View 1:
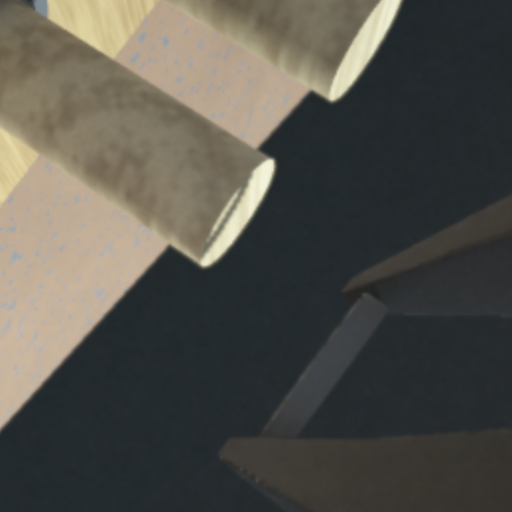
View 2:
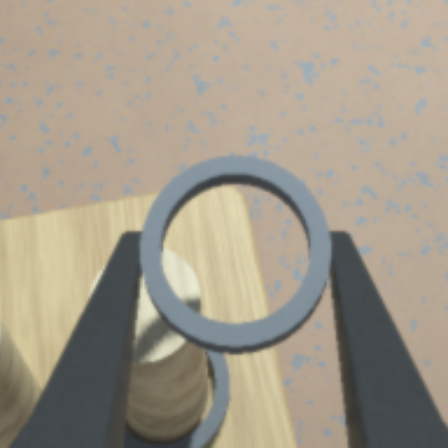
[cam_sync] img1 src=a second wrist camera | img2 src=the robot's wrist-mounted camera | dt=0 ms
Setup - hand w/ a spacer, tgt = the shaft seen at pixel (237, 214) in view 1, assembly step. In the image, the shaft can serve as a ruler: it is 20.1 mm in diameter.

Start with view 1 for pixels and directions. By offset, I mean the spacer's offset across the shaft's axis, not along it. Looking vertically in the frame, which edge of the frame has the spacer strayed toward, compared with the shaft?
The bottom edge
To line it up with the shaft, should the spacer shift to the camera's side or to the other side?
the other side
